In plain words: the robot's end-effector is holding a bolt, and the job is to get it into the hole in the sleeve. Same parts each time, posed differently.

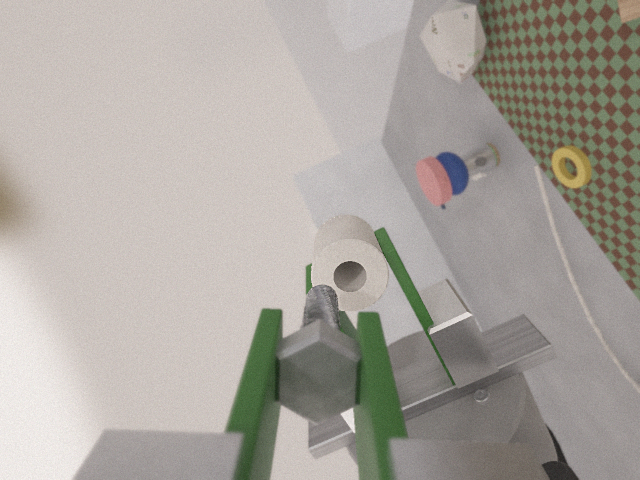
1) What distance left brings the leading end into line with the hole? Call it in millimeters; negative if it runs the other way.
-8

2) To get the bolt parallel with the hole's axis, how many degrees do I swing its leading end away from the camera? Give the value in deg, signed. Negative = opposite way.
-9

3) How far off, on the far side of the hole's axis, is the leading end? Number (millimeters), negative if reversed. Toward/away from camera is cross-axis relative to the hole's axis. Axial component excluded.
1

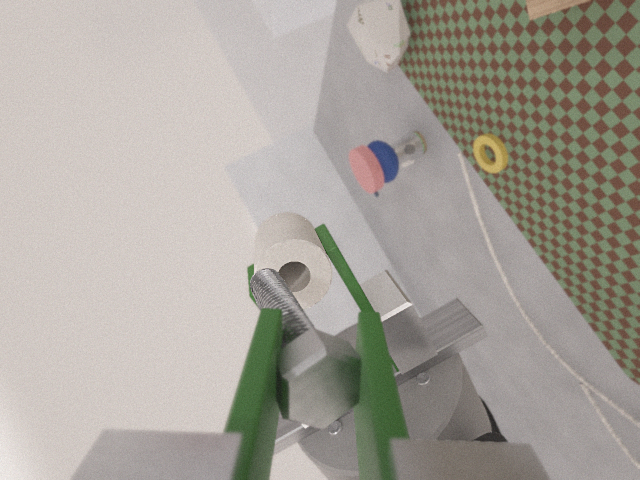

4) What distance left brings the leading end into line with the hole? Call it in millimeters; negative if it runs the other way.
-7

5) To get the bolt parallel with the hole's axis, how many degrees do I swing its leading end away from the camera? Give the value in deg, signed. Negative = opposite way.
0

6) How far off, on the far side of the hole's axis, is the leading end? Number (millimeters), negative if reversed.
-4

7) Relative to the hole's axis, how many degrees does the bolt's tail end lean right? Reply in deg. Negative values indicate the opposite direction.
11

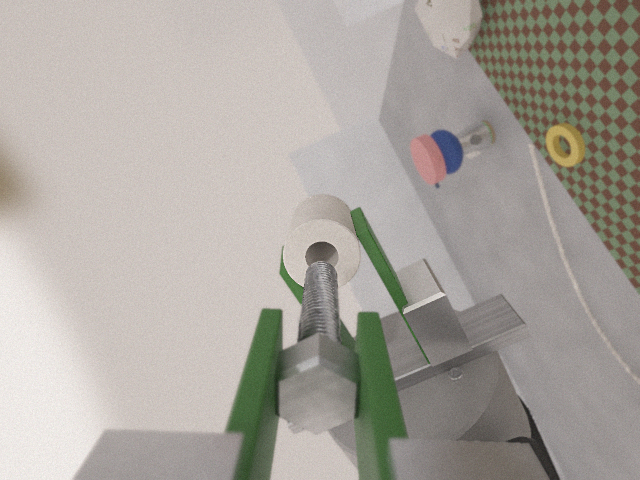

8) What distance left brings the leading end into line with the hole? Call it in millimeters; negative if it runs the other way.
0

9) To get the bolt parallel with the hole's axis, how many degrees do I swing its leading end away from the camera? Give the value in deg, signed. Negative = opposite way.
0

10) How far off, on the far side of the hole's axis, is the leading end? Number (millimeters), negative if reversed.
0

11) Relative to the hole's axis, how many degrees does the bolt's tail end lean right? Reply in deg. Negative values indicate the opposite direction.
0

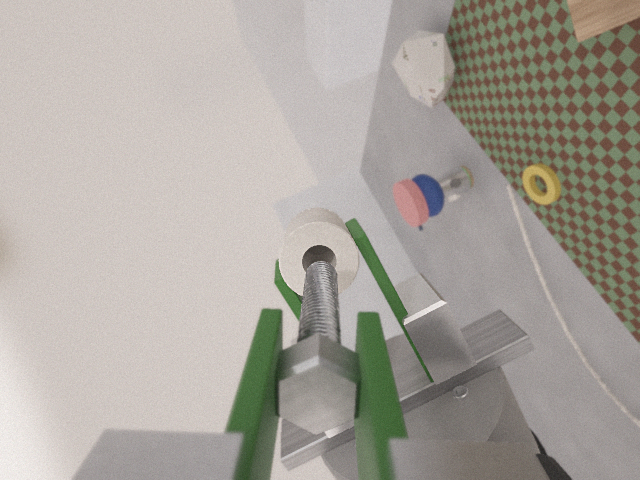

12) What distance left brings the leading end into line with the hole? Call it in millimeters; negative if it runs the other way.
0

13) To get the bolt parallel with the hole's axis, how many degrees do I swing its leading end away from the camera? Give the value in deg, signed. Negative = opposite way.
8

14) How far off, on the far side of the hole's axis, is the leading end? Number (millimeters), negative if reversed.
1

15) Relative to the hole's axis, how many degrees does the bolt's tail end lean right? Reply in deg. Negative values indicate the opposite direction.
-3

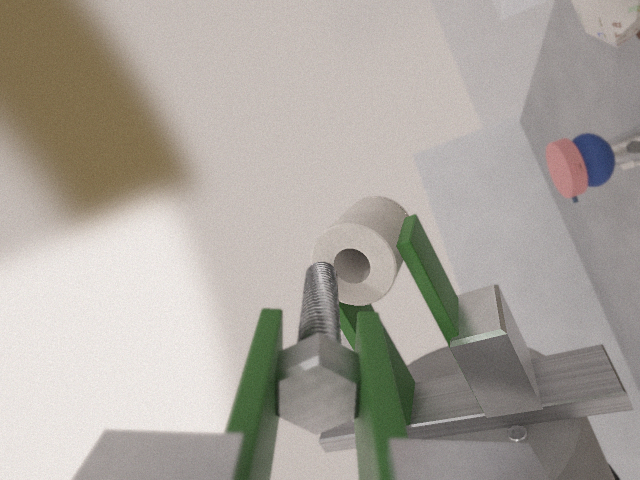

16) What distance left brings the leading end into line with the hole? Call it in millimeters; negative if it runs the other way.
-7

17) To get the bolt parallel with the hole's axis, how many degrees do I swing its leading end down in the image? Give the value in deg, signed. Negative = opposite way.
0

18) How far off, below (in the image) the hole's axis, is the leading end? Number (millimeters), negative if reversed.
3

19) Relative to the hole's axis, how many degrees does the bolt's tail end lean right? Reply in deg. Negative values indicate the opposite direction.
19

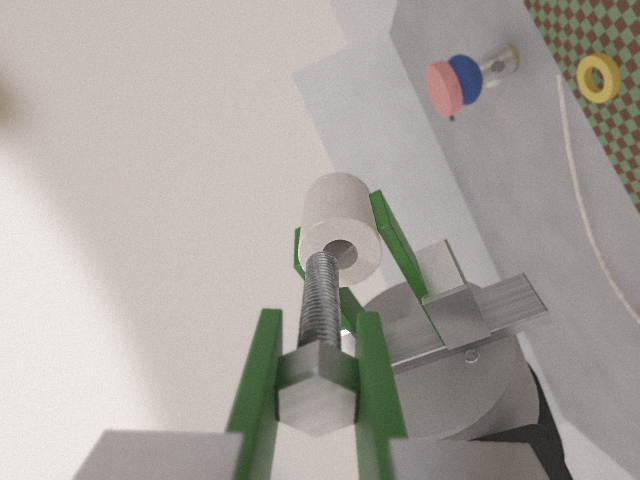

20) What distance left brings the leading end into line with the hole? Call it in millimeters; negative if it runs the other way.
-4

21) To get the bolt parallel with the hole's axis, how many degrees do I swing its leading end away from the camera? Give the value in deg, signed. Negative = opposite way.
-6

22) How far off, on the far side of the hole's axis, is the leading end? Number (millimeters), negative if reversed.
0

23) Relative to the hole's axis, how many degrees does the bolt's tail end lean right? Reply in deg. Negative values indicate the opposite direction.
0

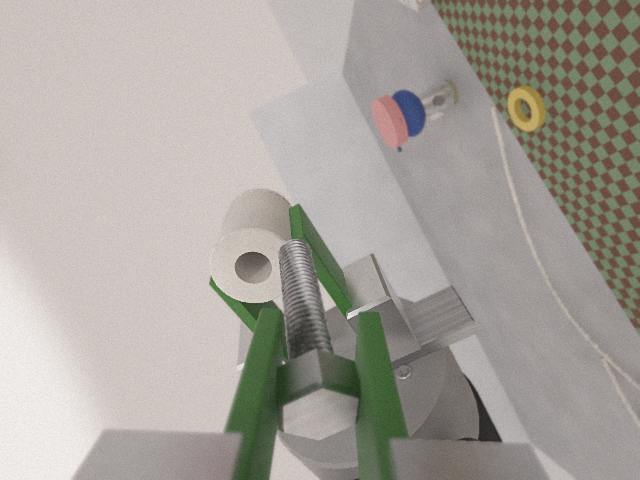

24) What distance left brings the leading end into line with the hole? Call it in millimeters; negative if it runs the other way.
9

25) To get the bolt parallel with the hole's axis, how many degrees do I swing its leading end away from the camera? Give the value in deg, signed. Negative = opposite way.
6

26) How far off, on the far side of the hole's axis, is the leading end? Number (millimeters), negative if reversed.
-6

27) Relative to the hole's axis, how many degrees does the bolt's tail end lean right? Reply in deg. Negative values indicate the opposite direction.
5

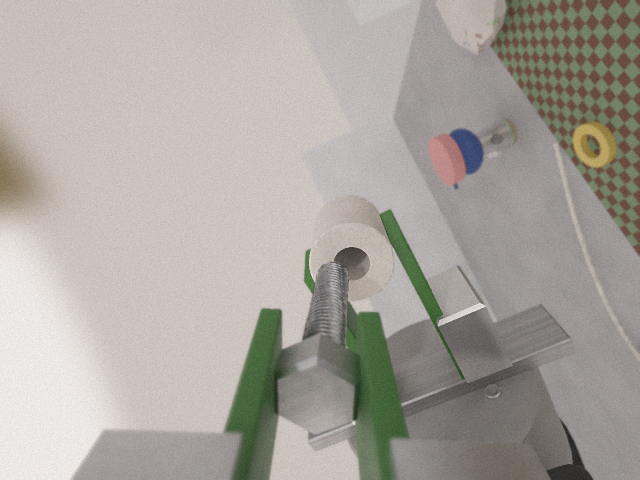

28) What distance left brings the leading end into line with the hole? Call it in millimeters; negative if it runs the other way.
-5

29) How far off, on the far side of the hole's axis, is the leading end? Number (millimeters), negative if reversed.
2

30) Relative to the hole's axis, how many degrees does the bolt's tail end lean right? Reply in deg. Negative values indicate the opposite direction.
-3
